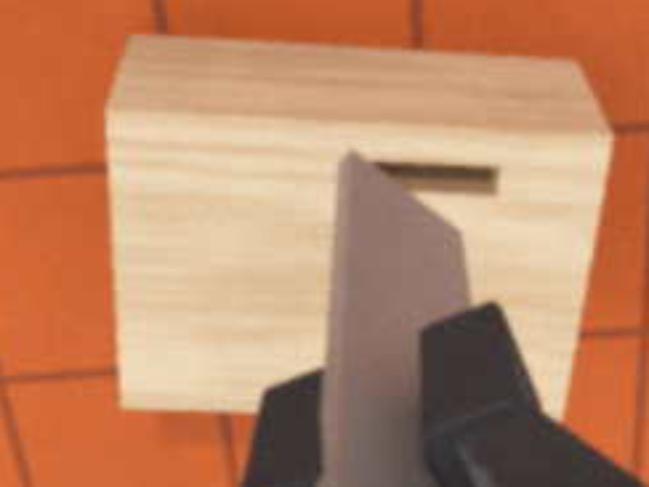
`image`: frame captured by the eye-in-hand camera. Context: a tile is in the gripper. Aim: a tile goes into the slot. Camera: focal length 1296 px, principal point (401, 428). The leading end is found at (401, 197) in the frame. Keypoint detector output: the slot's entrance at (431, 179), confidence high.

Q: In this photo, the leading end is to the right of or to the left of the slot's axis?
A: Left
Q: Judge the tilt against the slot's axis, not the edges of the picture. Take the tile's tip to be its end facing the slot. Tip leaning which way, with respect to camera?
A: Away from the camera.
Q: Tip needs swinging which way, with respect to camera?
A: Toward the camera.
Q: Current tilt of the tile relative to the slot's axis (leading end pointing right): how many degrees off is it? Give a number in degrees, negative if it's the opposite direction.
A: 2
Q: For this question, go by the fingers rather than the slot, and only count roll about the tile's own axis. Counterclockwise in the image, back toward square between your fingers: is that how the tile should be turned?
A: No
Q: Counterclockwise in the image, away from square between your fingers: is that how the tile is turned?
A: Yes
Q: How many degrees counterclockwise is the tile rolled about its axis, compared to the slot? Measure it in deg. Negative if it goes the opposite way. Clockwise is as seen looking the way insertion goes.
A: -34
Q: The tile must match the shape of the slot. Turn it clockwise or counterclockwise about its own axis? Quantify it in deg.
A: 34° counterclockwise
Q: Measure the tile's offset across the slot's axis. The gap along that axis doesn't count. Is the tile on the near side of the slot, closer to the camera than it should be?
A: Yes
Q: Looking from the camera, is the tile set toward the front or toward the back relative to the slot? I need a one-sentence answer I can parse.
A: It is set toward the front.
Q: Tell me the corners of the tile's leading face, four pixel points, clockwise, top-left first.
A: (351, 147), (462, 230), (448, 246), (337, 163)
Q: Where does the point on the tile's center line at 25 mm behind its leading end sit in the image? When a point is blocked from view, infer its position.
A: (404, 271)
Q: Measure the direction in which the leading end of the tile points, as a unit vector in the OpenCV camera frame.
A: [-0.02, -0.54, 0.84]
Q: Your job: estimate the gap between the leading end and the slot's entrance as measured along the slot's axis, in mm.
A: 29.6
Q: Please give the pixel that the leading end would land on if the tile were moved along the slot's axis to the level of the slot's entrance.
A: (389, 121)
